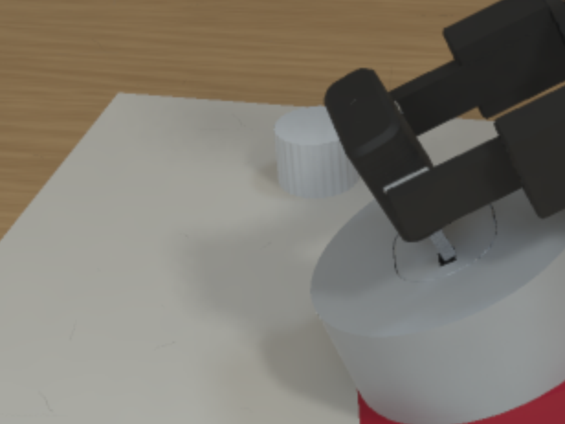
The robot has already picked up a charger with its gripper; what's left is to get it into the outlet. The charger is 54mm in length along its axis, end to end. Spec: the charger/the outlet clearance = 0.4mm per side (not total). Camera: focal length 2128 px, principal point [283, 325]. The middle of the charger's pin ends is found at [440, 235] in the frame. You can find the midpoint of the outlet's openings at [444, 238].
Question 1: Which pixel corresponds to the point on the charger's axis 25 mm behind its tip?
[402, 177]
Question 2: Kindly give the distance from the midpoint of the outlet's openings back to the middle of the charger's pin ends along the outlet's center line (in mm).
2.2
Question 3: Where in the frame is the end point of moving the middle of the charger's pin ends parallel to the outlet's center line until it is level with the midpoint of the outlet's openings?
[443, 240]
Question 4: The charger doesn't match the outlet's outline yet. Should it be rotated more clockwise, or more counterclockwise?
It should be rotated more clockwise.
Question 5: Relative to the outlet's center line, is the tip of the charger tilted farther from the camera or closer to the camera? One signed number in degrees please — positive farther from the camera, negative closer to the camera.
+4
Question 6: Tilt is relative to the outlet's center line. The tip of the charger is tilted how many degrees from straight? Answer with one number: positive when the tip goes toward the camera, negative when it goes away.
-4°
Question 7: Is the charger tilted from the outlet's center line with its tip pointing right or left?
Right
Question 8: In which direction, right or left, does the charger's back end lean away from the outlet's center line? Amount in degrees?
6° left
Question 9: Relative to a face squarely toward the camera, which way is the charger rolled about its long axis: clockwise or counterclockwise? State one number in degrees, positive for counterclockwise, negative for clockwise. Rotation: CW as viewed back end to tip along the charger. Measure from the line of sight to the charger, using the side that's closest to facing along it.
-4
